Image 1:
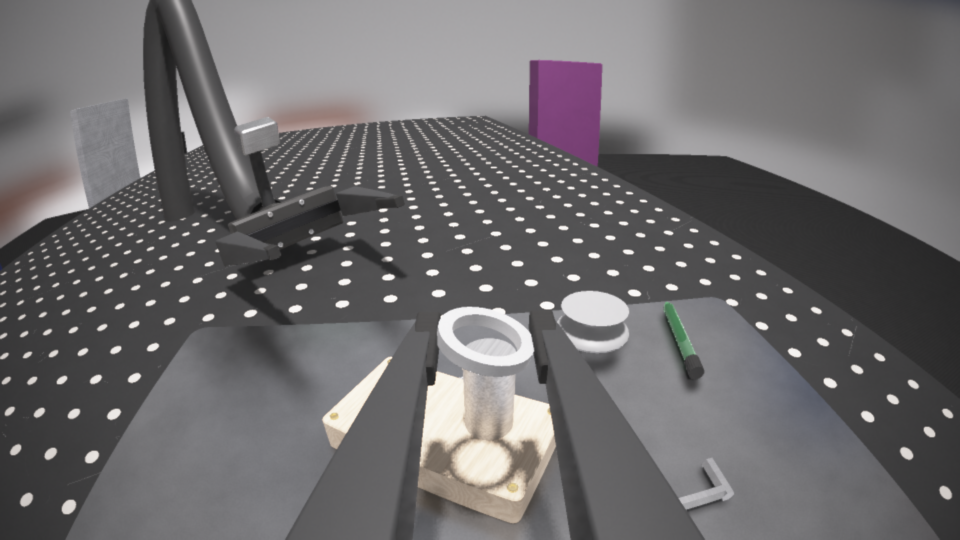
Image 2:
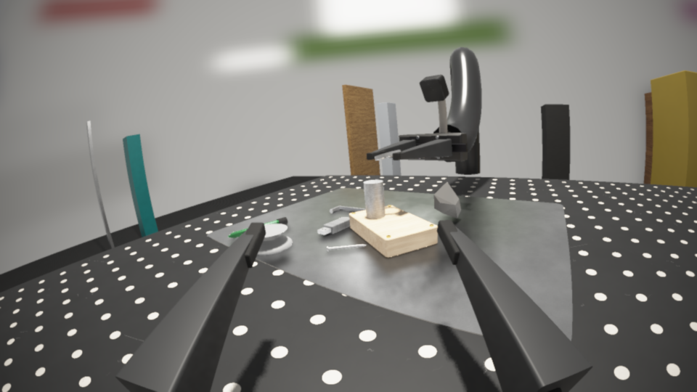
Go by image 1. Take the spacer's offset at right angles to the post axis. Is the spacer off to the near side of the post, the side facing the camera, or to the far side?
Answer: near

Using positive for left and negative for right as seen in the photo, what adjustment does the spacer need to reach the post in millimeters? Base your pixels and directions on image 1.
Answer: -2.1 mm

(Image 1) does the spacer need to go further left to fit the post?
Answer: no

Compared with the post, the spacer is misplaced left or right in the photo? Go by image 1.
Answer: Left

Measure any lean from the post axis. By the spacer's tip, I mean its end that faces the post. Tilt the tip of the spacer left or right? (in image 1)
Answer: Right

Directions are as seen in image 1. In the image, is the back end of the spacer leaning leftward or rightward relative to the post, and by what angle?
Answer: Rightward, 14°

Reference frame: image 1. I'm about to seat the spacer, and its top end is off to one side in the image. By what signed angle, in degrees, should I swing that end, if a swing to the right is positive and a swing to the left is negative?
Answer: -14°
